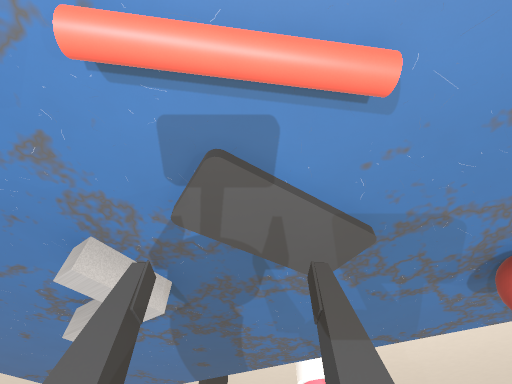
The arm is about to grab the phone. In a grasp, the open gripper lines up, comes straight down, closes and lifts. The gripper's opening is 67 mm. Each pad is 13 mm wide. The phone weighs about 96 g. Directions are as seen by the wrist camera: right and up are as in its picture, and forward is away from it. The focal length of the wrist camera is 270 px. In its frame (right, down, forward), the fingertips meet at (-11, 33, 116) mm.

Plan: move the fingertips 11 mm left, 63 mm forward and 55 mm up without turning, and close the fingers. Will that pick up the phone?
No
